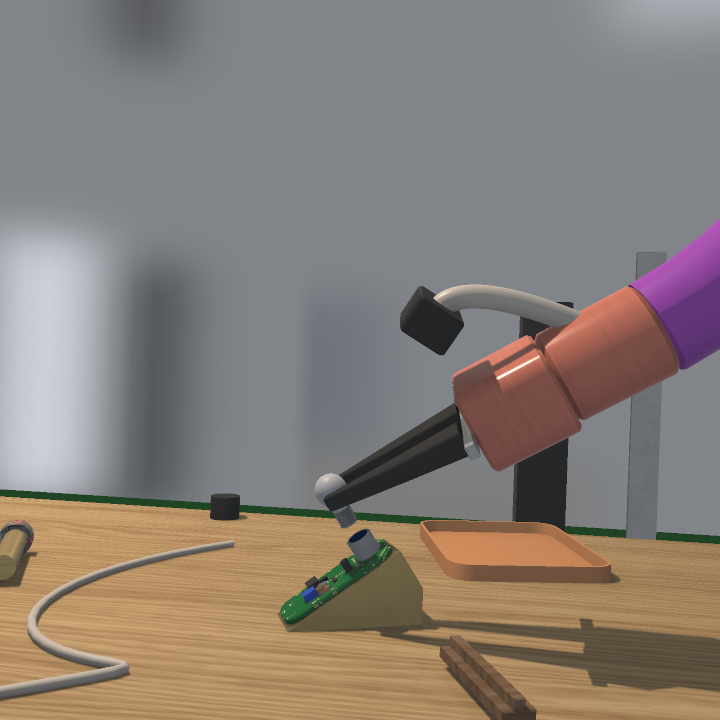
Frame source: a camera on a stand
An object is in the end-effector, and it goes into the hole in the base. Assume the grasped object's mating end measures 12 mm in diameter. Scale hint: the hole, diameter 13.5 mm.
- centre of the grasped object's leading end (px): (349, 523)
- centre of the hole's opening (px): (358, 536)
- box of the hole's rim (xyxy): [349, 529, 367, 542]
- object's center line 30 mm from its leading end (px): (327, 483)
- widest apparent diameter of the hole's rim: 21 px
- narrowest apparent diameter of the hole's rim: 7 px
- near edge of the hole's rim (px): (360, 539)
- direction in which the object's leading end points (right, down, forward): [0.46, 0.87, 0.16]
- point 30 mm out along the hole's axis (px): (334, 497)

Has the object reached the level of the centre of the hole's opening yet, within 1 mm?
no
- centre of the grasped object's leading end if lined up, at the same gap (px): (349, 522)
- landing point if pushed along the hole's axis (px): (357, 537)

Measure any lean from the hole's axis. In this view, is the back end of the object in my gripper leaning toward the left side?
No

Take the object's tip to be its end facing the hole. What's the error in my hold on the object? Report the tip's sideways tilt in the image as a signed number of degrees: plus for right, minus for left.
-2°

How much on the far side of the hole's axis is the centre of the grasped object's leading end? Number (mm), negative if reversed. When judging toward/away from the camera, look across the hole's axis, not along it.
-2
